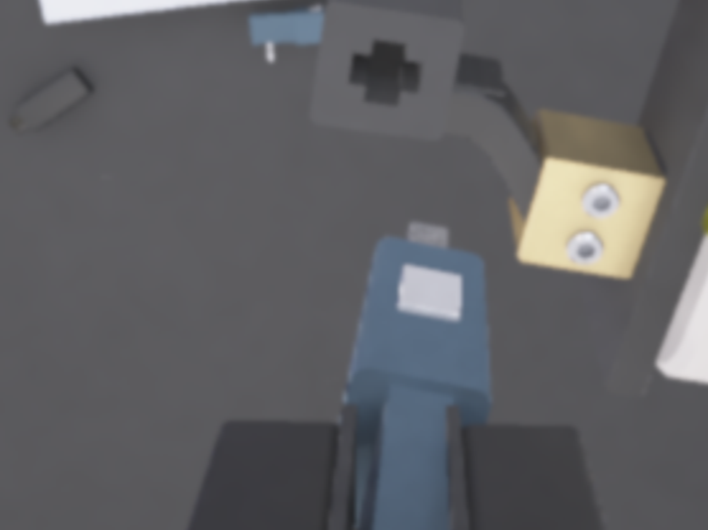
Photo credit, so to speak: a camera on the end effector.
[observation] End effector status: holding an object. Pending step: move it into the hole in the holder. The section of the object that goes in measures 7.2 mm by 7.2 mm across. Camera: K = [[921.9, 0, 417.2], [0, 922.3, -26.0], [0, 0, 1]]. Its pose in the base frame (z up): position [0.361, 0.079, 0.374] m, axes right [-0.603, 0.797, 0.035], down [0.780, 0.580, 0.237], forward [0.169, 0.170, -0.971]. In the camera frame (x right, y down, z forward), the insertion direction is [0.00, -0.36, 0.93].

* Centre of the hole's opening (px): (385, 73)
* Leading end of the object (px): (421, 257)
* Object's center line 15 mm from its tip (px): (410, 386)
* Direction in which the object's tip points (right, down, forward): [0.06, -0.34, 0.94]
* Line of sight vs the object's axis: 37 degrees
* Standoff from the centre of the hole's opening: 26 mm
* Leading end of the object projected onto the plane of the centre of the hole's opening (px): (420, 110)

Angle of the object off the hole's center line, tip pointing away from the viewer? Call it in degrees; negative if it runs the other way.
1

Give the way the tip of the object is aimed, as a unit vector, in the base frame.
[-0.14, 0.01, -0.99]

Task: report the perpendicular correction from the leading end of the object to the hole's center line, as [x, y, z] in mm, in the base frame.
[-1.3, -6.0, 0.5]

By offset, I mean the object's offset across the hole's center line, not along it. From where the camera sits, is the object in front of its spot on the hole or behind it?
behind

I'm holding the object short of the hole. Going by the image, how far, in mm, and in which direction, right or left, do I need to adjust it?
4 mm, left

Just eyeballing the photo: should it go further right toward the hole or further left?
It should go further left.

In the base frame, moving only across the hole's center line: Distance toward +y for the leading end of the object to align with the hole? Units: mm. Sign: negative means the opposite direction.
-6

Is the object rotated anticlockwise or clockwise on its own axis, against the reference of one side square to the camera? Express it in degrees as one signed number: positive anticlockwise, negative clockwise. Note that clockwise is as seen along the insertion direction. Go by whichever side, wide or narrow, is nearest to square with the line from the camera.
-7

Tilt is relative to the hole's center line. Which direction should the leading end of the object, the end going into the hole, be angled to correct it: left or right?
left
